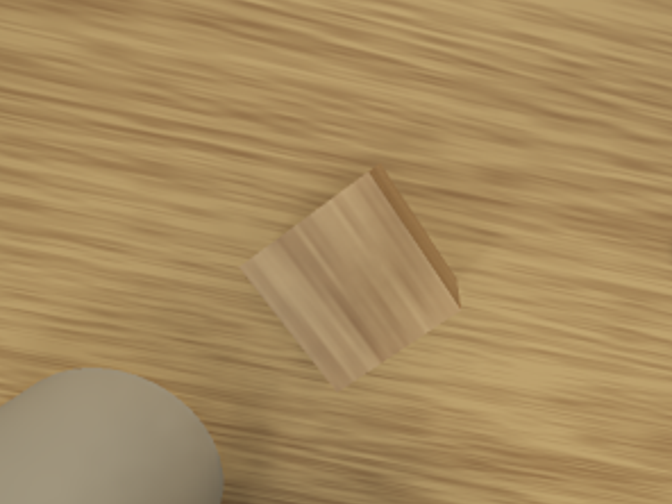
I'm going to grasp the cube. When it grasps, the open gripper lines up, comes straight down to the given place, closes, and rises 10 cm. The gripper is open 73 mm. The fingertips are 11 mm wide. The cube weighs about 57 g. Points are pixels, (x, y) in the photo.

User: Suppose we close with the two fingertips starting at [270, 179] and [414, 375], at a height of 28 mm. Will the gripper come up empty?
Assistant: No
